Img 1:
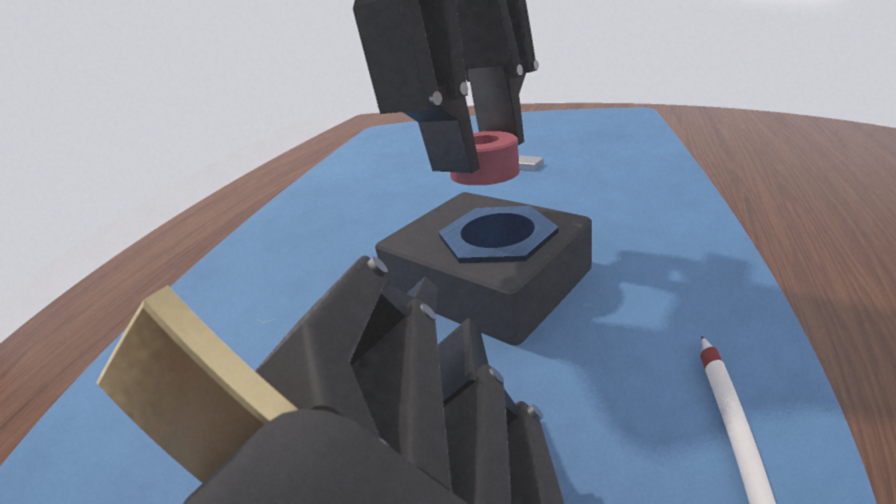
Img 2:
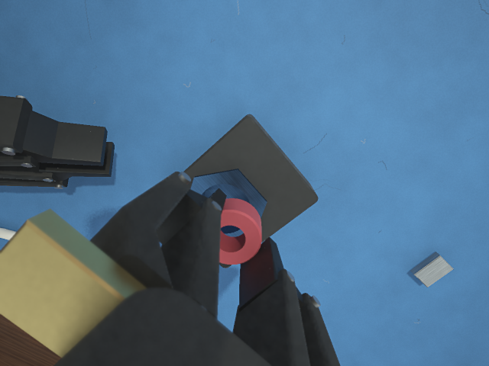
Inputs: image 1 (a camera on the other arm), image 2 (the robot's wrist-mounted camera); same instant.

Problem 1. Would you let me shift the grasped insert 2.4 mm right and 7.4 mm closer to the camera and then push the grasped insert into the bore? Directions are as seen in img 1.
Yes. It's already straight, so go ahead.
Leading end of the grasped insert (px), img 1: (484, 173)
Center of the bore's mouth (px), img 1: (497, 229)
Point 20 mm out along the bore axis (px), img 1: (492, 186)
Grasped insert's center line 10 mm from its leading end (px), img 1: (482, 150)
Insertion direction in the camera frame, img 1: [0.15, 0.86, 0.49]
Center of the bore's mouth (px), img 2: (224, 209)
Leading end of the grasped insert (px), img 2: (232, 224)
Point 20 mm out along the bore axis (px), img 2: (219, 223)
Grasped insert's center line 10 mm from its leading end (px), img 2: (231, 234)
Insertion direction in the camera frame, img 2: [0.06, -0.29, 0.95]
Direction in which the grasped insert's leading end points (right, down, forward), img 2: [0.04, -0.33, 0.94]
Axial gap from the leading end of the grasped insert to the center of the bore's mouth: 23.3 mm
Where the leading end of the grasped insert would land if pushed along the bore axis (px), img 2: (236, 208)
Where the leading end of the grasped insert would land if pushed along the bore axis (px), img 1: (491, 222)
